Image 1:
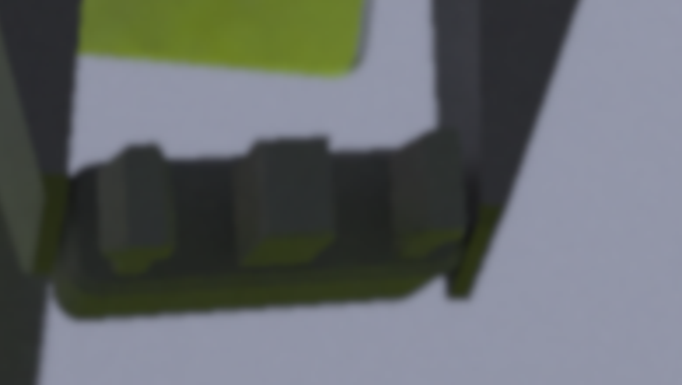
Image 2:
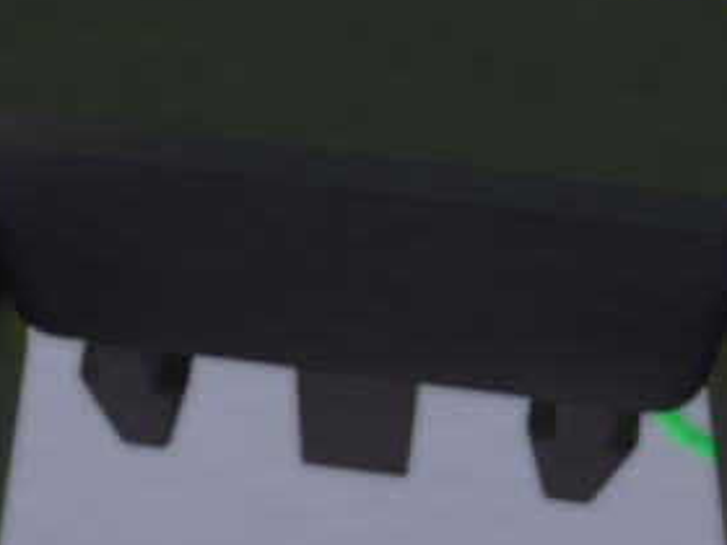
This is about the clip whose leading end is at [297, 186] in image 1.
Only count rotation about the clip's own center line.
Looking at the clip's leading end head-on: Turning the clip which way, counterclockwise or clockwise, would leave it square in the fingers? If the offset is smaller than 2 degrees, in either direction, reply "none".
clockwise
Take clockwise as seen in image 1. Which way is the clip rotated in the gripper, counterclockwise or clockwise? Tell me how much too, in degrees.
counterclockwise, 7 degrees
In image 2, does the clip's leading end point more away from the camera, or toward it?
away
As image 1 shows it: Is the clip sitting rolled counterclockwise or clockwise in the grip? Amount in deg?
counterclockwise, 7 degrees
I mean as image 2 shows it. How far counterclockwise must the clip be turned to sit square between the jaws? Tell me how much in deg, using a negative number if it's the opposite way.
7
